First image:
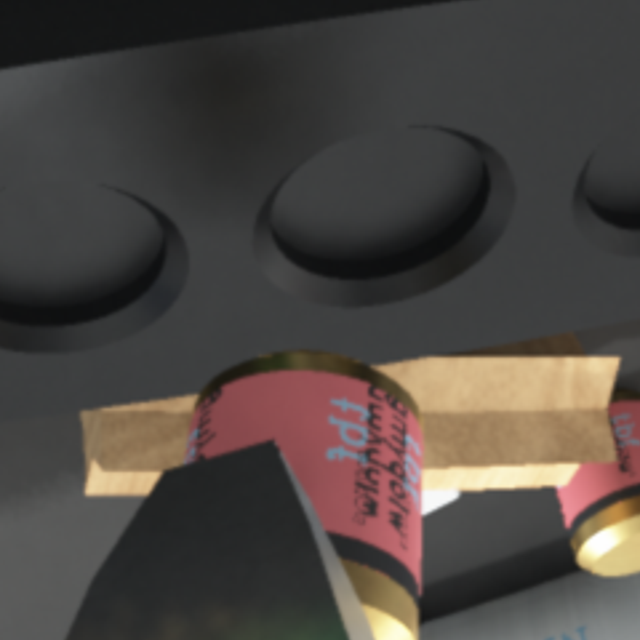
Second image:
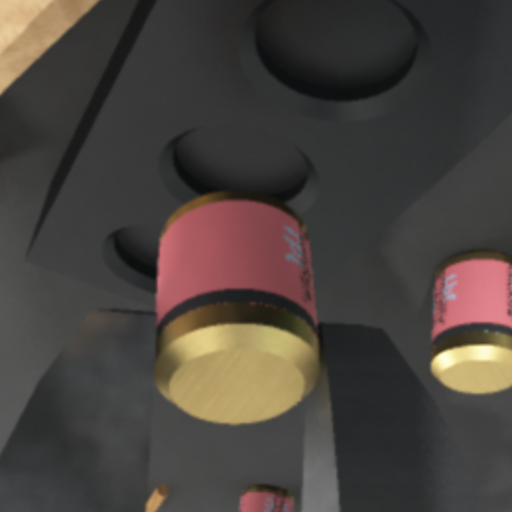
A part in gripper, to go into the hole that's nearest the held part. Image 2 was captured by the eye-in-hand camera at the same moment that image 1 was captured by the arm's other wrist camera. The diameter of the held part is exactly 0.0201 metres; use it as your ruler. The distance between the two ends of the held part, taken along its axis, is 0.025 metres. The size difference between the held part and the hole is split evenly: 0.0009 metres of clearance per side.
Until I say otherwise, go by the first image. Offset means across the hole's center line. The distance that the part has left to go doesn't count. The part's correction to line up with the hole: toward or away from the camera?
Toward

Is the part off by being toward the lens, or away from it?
Away from the lens, 1 mm.

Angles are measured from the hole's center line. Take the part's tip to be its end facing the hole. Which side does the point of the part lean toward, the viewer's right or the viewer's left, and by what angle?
The viewer's right, 13°

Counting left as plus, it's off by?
11 mm

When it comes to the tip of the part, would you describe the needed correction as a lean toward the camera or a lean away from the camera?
Toward

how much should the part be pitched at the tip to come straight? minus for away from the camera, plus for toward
+7°

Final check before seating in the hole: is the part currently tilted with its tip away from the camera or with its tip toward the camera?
It is tilted with its tip 7° away from the camera.
